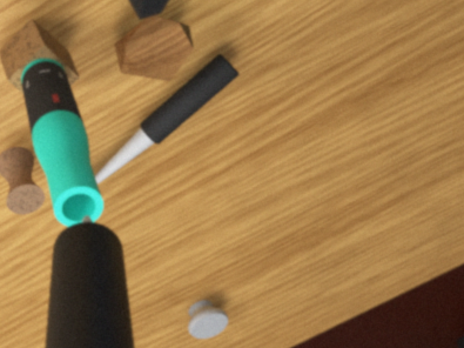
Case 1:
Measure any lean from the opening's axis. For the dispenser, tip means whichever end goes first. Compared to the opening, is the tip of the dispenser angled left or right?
Right.

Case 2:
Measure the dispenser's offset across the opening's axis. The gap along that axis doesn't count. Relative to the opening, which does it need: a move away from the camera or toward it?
away

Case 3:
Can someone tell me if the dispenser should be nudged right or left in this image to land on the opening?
It should be nudged left.

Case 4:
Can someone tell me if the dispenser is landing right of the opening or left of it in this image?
It's landing right of it.

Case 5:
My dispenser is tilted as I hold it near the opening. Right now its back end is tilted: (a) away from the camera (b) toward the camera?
b
